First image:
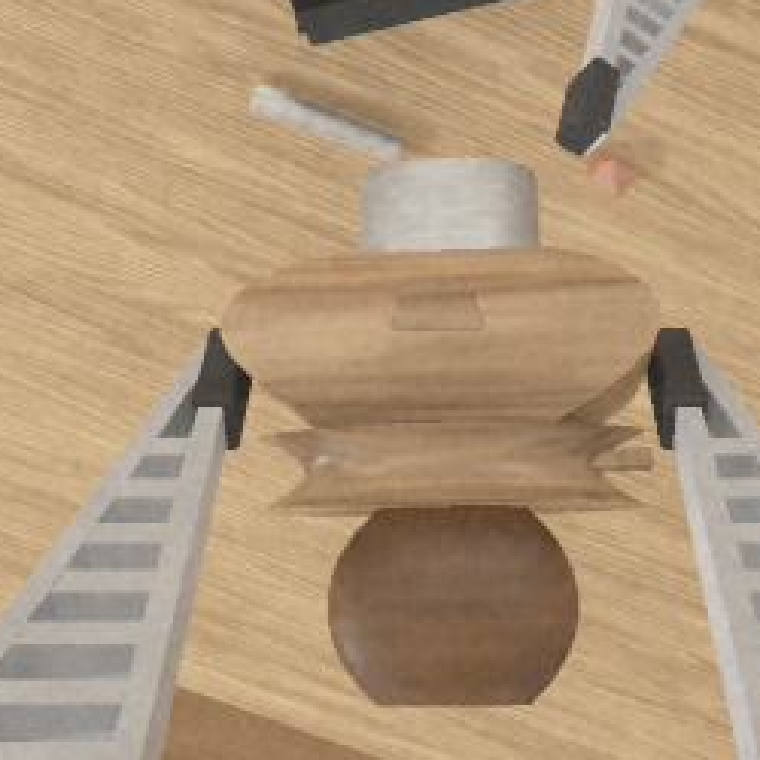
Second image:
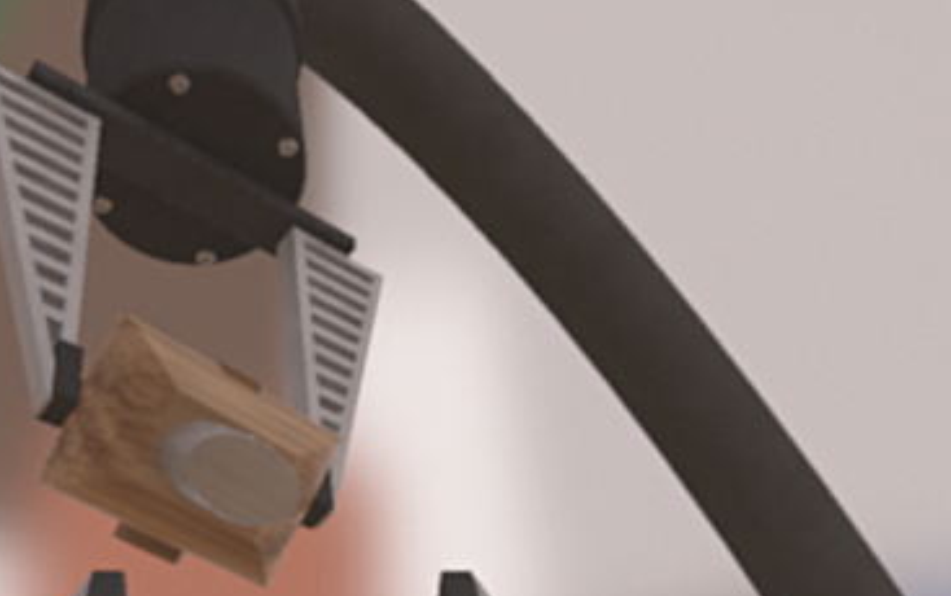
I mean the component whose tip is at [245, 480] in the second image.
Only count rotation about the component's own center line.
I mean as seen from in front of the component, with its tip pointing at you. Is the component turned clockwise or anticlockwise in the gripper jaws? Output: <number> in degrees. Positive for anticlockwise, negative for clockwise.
-5
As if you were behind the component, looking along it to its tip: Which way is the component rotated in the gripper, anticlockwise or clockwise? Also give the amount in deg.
anticlockwise, 5°
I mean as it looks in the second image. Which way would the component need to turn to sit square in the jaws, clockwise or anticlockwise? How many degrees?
anticlockwise, 5°
